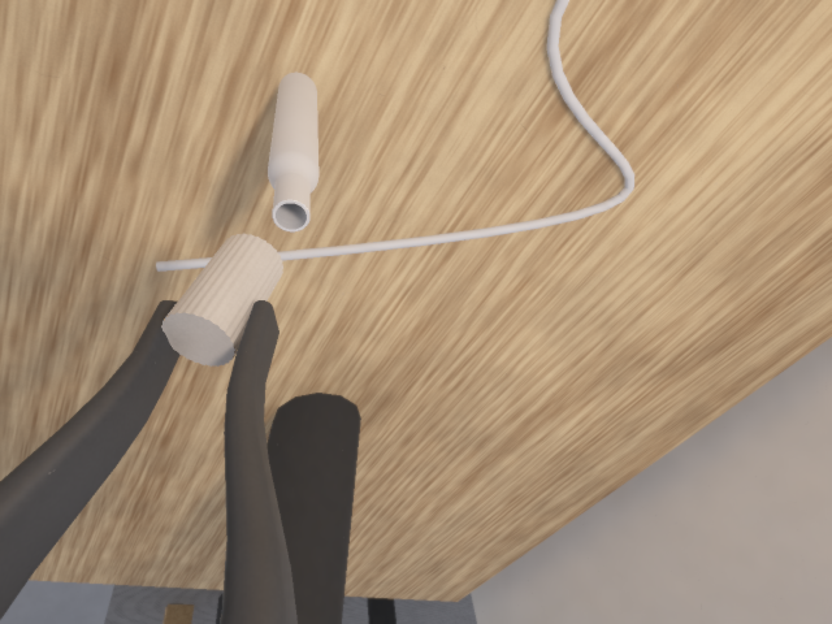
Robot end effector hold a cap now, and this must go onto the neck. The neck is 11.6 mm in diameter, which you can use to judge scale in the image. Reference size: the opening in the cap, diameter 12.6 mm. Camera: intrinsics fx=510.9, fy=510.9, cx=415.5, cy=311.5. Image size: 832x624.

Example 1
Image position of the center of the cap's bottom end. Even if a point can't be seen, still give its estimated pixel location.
(253, 260)
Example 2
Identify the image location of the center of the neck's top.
(291, 216)
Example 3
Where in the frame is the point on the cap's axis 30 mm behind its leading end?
(200, 338)
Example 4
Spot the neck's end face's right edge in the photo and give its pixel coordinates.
(310, 219)
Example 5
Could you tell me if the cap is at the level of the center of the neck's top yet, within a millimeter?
No
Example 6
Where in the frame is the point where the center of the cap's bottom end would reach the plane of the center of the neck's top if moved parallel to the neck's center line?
(259, 210)
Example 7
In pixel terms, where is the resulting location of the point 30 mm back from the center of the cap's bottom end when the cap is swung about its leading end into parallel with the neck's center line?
(242, 338)
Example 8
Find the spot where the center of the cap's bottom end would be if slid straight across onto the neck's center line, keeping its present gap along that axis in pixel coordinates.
(288, 265)
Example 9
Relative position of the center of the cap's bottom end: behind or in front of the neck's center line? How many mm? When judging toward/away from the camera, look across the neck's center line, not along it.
0 mm
